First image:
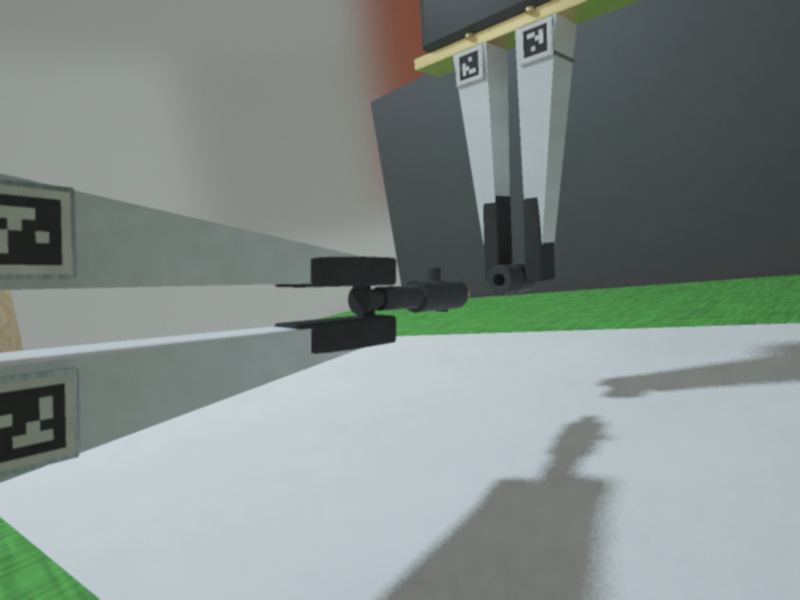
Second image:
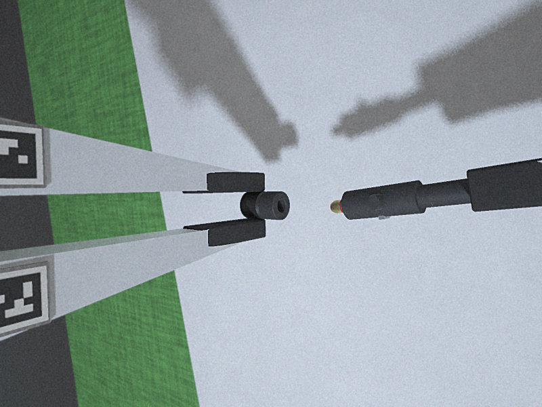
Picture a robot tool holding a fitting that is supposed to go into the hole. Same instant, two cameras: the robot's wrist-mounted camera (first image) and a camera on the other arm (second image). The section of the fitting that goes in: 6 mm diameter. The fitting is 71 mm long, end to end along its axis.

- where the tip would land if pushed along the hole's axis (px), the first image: [498, 289]
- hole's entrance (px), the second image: [281, 205]
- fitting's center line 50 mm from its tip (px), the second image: [453, 192]
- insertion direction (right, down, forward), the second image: [-0.77, 0.00, 0.64]
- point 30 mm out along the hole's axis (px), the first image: [459, 283]
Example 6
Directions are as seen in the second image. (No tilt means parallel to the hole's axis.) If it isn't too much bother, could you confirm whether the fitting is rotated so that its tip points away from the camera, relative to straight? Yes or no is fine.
Yes
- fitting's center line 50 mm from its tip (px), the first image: [396, 297]
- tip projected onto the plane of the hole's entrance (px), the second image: [287, 206]
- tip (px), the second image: [332, 207]
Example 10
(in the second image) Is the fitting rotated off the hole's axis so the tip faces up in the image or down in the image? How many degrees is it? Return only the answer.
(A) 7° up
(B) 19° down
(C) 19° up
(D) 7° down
D
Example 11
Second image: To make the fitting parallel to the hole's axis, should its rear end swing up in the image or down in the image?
down
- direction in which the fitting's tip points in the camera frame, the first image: [0.62, -0.02, 0.78]
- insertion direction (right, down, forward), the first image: [0.72, -0.07, 0.69]
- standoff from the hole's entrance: 25.6 mm
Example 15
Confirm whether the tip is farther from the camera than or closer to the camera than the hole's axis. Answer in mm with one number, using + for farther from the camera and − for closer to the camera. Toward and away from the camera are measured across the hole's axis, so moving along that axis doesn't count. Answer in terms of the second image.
4.8
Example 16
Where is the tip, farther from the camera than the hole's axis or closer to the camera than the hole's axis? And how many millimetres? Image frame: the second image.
farther, 4.8 mm
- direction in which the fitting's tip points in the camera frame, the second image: [-0.73, 0.13, 0.67]
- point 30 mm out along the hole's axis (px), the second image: [336, 207]
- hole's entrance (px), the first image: [498, 280]
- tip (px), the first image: [465, 293]
